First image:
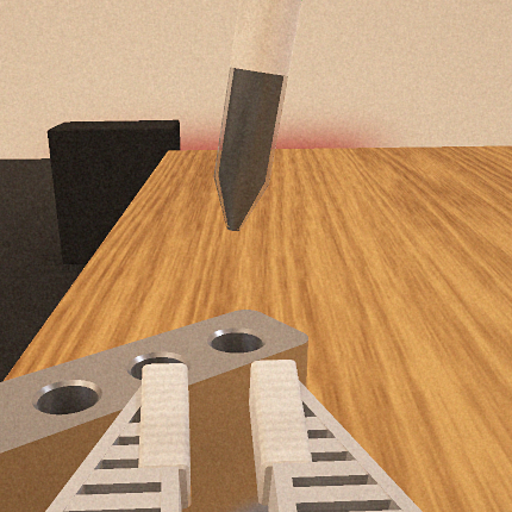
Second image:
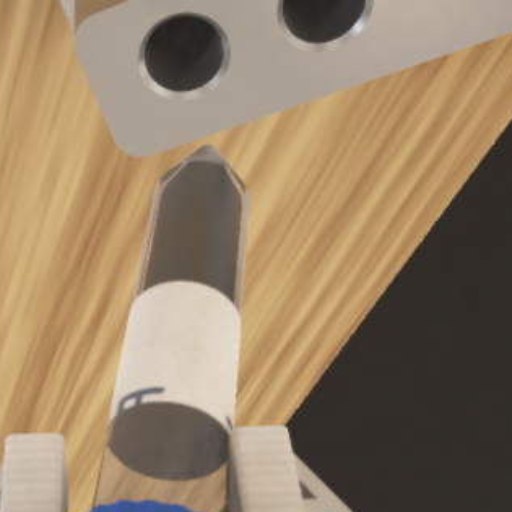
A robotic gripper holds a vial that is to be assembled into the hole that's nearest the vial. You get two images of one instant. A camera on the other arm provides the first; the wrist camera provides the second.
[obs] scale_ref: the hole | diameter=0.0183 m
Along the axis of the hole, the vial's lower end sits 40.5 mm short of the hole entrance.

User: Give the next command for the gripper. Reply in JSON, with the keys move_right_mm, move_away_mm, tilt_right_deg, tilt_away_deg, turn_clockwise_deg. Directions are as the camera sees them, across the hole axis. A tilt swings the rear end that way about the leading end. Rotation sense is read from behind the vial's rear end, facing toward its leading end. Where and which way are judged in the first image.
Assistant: {"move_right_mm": 1.0, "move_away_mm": 1.6, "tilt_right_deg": -10, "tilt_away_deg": -2, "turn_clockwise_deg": 0}
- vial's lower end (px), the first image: [233, 229]
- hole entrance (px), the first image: [236, 339]
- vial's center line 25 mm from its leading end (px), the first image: [246, 151]
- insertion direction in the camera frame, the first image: [0.03, 0.91, 0.41]
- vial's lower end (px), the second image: [207, 154]
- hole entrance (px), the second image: [184, 57]
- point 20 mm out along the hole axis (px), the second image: [191, 104]
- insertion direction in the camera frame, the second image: [-0.03, -0.75, 0.66]
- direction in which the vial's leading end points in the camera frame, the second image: [0.14, -0.74, 0.66]
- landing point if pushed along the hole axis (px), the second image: [190, 52]
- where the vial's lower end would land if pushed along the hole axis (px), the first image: [234, 341]
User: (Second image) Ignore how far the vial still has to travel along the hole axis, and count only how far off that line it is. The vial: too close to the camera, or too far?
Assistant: Too close
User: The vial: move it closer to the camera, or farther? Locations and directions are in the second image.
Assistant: Farther
